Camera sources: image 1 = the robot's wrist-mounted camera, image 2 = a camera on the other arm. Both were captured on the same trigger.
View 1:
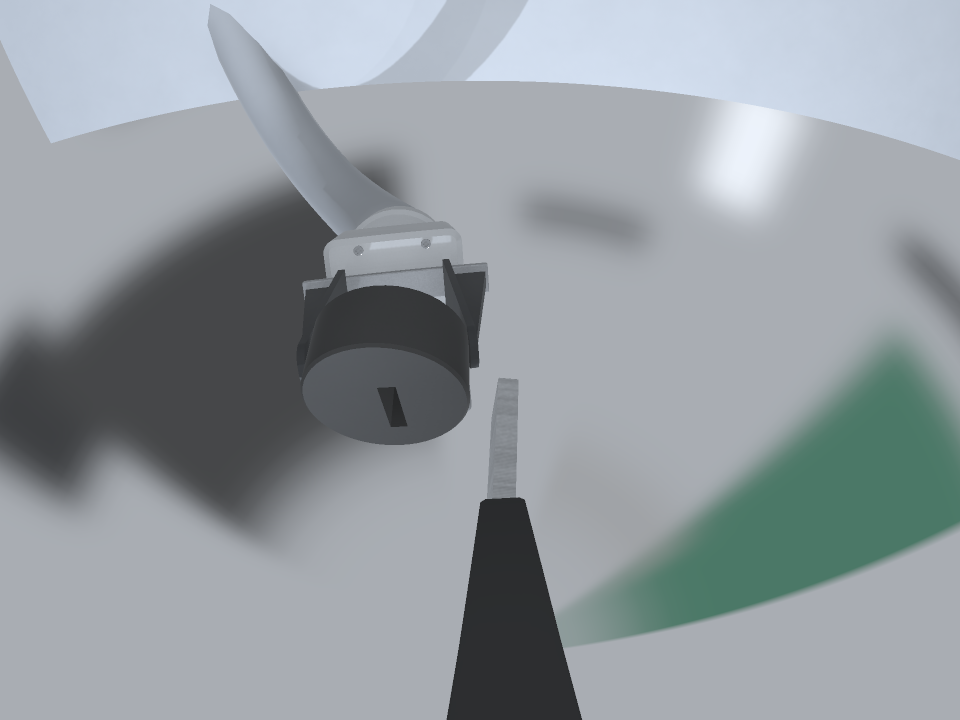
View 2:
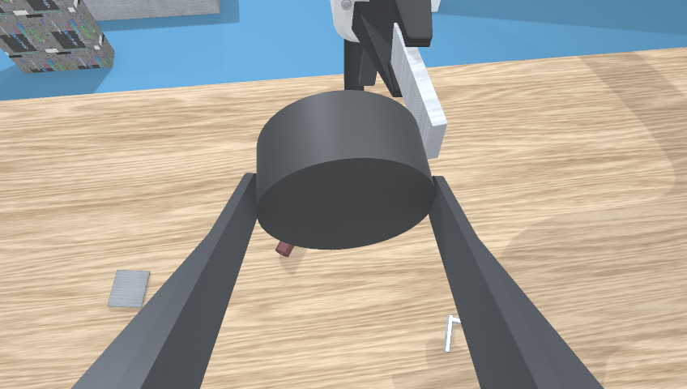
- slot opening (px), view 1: [393, 408]
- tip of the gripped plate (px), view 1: [504, 399]
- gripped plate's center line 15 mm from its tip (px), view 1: [502, 452]
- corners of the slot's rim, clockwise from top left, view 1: [376, 387], [395, 386], [407, 426], [390, 427]
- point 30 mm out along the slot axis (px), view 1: [385, 505]
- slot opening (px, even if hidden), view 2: [346, 141]
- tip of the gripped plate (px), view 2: [435, 143]
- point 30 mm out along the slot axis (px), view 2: [336, 70]
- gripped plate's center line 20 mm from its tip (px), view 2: [418, 97]
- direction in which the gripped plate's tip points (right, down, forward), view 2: [0.19, 0.86, -0.48]
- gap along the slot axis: 6 mm
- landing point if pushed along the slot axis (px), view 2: [439, 158]
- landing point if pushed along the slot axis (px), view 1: [502, 380]

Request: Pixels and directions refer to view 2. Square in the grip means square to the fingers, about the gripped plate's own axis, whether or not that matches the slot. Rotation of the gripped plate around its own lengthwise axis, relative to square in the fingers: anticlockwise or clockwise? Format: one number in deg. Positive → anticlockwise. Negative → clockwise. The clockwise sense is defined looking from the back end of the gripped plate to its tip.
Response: -7

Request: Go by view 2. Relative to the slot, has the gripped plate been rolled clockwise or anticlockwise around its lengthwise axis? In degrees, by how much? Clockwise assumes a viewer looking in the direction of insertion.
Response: clockwise, 7°

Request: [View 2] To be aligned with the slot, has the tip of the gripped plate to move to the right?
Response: no

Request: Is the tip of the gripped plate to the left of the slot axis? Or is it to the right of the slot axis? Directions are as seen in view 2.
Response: right

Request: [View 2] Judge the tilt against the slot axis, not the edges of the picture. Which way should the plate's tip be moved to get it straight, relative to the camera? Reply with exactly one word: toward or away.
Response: toward

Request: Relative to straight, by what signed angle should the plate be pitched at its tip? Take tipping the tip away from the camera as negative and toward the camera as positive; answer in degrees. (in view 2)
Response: +4°

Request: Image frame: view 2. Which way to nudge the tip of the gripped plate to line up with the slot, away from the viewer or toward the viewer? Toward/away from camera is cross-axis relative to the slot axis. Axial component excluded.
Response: toward

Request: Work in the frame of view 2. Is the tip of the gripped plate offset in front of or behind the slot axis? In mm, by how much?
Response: behind, 19 mm

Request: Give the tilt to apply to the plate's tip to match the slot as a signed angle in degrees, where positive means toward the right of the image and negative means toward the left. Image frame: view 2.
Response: -4°

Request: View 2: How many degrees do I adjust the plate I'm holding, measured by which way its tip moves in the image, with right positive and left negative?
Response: -4°
